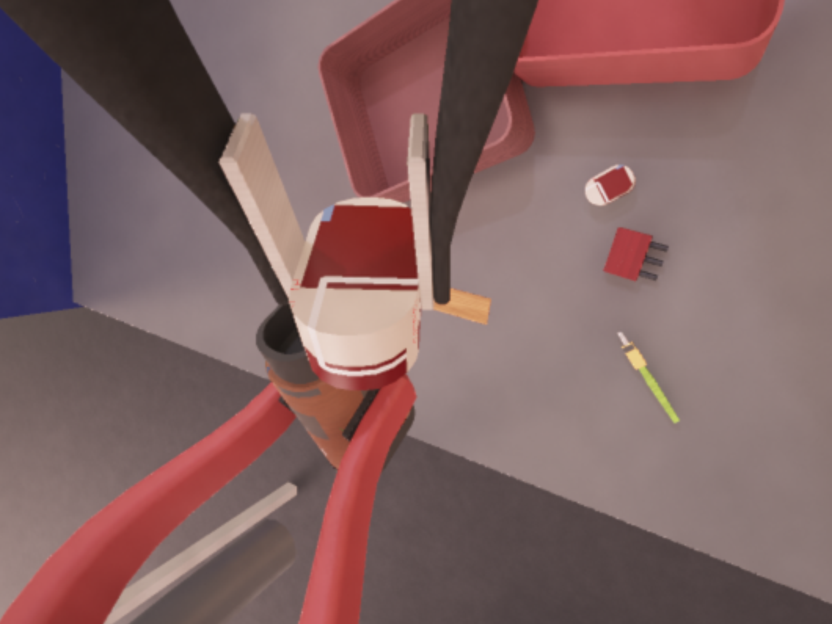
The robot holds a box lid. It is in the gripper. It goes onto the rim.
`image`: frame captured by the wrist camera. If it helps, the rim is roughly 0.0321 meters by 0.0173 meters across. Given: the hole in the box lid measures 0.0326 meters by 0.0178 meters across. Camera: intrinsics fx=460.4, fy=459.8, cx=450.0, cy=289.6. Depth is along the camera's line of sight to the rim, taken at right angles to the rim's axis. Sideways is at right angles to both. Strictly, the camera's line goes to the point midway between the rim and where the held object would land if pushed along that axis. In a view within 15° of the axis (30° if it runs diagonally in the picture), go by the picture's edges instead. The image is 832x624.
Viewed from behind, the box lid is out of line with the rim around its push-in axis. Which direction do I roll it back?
Clockwise
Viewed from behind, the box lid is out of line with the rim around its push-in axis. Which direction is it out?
Counterclockwise
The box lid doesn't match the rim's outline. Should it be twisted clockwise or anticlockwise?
clockwise
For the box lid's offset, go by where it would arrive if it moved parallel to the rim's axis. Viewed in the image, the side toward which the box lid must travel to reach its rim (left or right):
Left
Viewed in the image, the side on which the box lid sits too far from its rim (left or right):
Right
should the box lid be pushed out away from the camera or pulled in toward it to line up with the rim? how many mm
pushed out away from the camera, 15.9 mm
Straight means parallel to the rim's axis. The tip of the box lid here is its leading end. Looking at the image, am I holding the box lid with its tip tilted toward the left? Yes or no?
Yes
